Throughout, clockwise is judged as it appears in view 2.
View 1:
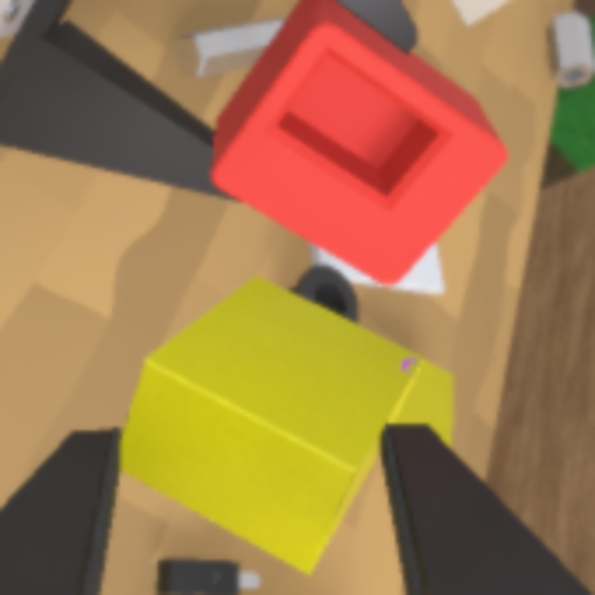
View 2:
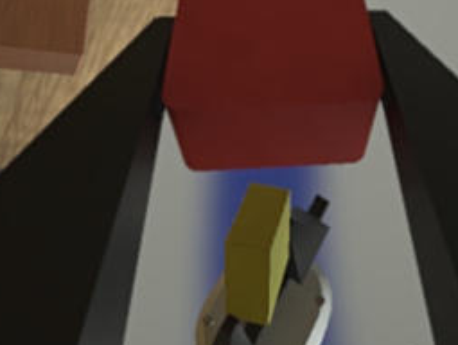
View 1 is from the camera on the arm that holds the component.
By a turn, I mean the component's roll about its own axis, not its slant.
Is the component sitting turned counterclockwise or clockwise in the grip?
Counterclockwise
